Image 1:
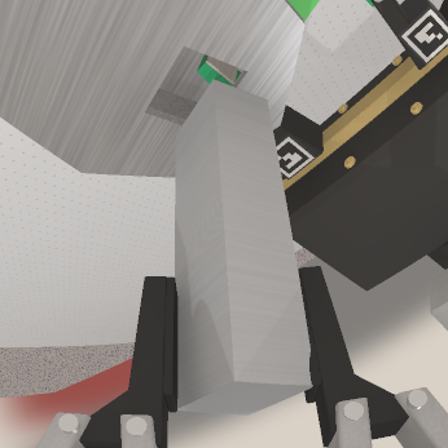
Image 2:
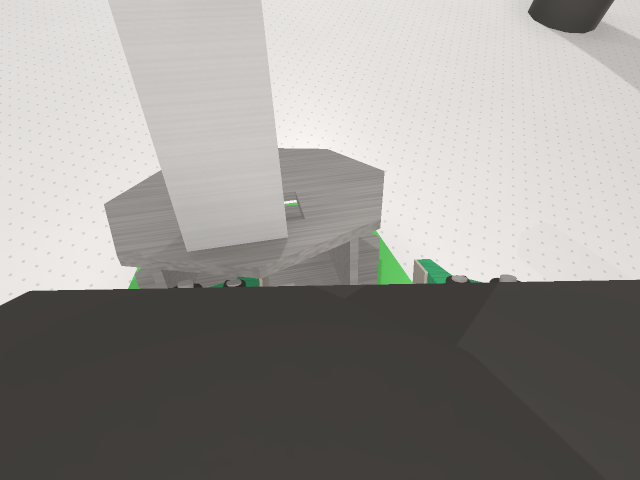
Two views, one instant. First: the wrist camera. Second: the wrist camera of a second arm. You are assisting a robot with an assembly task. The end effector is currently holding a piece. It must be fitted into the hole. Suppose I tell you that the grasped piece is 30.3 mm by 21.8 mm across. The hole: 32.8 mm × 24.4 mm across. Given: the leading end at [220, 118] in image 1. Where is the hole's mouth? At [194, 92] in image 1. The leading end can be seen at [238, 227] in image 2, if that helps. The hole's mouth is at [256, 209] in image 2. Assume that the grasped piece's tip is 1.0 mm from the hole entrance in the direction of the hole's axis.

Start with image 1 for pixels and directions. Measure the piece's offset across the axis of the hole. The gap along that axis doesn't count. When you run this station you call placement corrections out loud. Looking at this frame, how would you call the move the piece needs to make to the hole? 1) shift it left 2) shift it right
1

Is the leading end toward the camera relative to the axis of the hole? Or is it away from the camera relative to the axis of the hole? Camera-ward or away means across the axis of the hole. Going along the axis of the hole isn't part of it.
away

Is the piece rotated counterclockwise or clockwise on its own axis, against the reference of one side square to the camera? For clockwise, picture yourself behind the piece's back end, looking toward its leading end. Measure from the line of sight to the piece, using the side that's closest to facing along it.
clockwise

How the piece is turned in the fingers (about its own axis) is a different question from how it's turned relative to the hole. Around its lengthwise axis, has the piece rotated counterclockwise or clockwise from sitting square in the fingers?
clockwise

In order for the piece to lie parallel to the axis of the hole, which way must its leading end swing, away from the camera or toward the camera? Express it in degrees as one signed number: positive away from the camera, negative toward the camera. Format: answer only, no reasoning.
0
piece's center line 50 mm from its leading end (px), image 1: [229, 232]
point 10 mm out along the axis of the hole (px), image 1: [195, 111]
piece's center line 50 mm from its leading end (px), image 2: [203, 54]
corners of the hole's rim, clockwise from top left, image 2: [213, 201], [295, 191], [305, 218], [207, 232]
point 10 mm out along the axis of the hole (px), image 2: [252, 184]
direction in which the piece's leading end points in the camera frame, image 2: [0.04, 0.85, 0.53]
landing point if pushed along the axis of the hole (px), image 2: [239, 229]
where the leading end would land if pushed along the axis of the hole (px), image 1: [220, 116]
